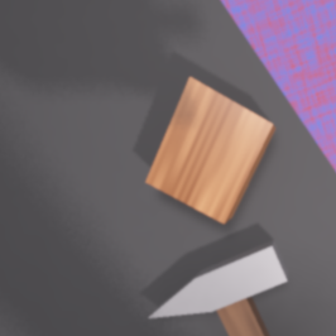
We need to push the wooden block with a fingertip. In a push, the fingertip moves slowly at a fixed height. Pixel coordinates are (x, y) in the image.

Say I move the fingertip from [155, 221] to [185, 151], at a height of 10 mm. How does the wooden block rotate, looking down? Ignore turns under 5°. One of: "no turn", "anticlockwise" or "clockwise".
clockwise
